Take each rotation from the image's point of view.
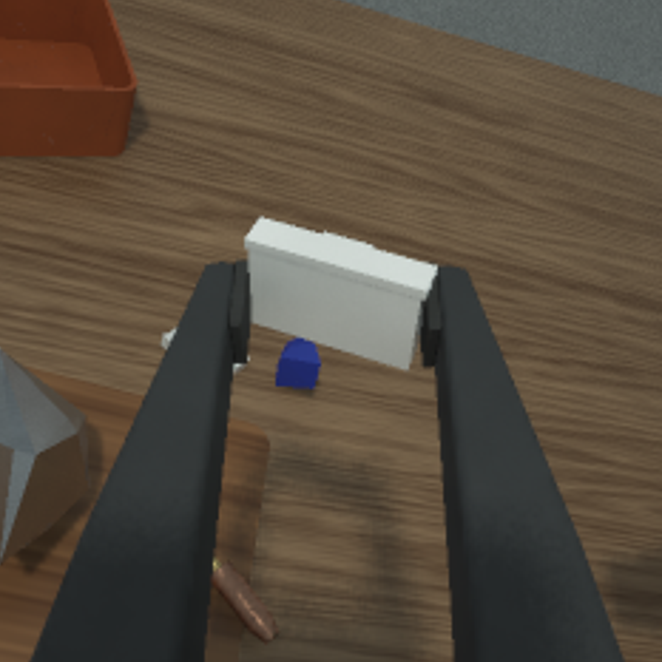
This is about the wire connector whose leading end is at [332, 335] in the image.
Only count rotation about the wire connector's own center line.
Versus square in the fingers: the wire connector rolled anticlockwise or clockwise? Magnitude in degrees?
19° clockwise
